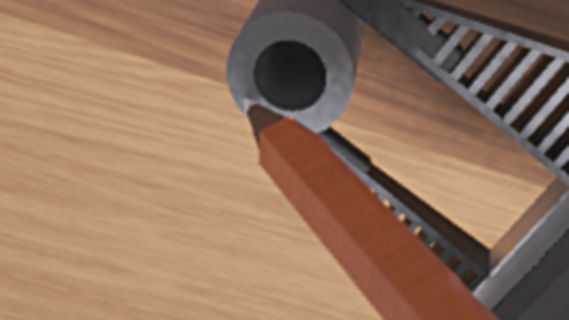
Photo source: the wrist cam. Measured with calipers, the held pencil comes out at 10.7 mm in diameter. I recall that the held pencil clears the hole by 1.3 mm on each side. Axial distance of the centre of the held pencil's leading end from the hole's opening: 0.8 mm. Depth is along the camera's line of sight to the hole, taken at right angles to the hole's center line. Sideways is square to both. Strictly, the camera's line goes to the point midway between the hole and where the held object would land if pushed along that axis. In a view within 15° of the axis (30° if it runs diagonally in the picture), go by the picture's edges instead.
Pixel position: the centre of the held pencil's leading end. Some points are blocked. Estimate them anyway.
(246, 101)
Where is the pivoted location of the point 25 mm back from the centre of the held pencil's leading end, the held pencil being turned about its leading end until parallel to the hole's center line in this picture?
(222, 150)
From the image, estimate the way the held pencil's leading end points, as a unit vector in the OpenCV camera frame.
[-0.42, -0.47, 0.78]
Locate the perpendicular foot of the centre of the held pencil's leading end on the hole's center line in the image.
(289, 77)
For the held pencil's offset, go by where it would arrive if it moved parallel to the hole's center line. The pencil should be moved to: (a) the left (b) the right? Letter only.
b
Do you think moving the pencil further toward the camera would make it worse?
No
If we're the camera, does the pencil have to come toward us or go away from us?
toward us
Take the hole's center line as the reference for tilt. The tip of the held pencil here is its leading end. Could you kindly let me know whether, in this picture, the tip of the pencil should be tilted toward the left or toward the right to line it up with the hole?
The tip should be tilted toward the right.
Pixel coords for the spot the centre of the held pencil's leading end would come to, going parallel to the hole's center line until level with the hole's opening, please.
(246, 100)
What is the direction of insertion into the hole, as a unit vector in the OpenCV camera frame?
[-0.01, -0.49, 0.87]
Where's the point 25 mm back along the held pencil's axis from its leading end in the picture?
(288, 149)
